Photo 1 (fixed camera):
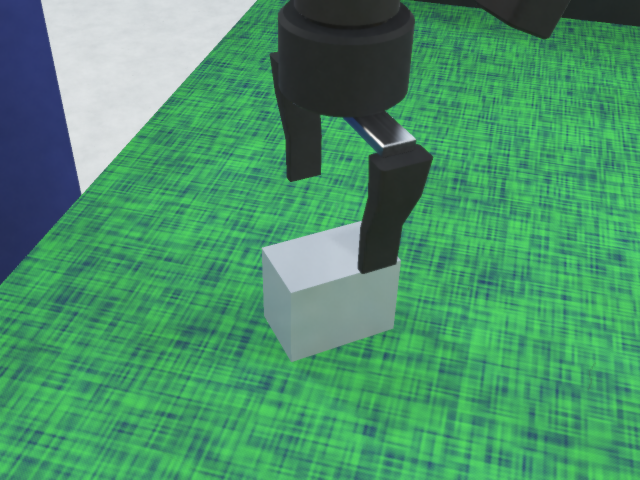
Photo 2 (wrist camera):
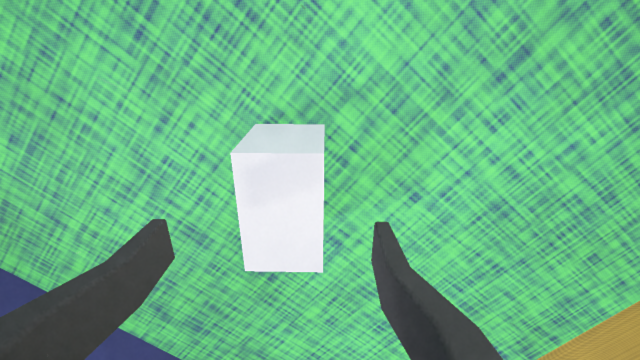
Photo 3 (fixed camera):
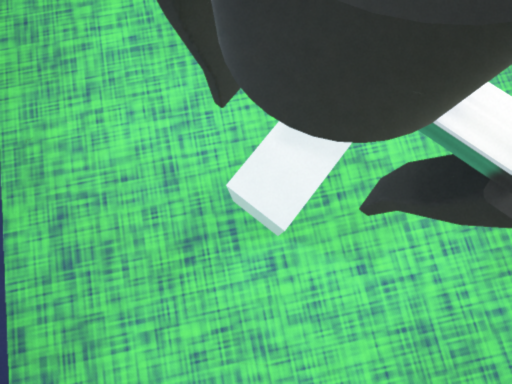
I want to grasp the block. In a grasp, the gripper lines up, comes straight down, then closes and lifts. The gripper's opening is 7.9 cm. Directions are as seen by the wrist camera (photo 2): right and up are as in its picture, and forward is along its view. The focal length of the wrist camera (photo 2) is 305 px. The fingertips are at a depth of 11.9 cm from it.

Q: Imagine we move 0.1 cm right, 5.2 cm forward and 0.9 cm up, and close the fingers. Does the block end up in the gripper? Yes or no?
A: Yes
